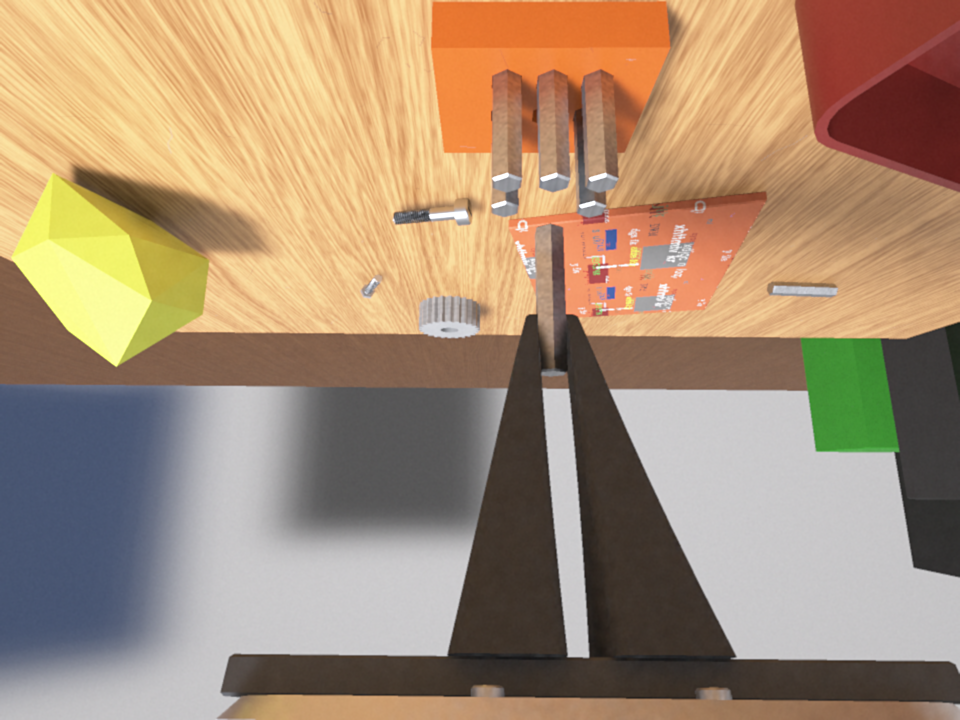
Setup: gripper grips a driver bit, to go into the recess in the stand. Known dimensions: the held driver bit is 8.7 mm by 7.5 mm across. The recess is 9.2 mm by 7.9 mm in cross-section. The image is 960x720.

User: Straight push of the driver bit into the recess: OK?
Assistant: Yes. It's lined up and straight, so slide it straight in.
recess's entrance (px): [545, 115]
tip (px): [548, 229]
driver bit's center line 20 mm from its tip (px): [550, 297]
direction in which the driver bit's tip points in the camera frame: [0.01, -0.98, 0.22]
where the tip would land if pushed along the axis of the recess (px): [546, 116]
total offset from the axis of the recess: 0 mm
